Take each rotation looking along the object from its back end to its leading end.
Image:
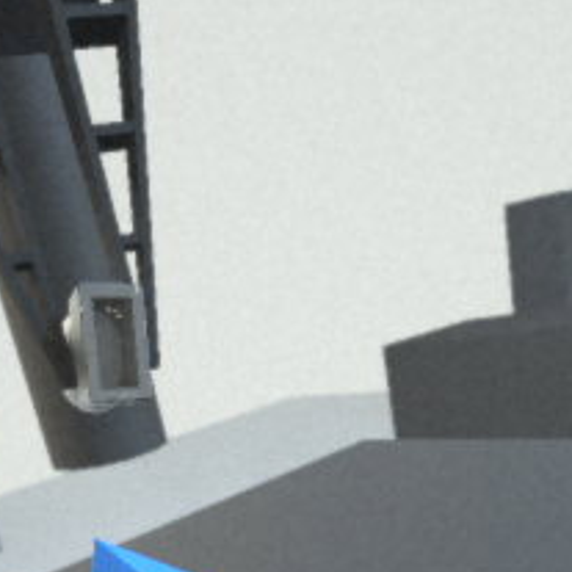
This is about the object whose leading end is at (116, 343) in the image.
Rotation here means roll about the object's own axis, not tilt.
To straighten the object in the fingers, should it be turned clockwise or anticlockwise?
clockwise
